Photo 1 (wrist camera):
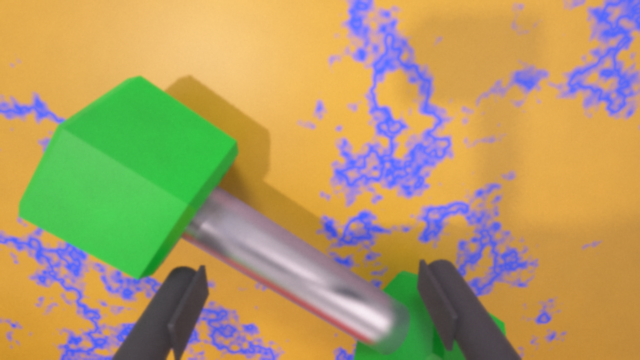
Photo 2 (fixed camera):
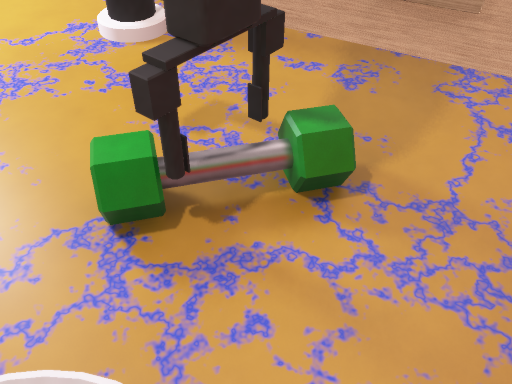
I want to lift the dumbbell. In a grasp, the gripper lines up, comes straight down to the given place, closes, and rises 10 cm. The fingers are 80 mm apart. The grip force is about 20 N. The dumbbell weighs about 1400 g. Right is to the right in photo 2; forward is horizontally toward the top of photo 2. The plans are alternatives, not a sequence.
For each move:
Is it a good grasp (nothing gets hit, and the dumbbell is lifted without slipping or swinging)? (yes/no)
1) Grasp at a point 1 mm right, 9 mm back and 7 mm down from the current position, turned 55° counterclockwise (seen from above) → no
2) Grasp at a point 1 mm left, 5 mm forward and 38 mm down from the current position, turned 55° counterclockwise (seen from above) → yes
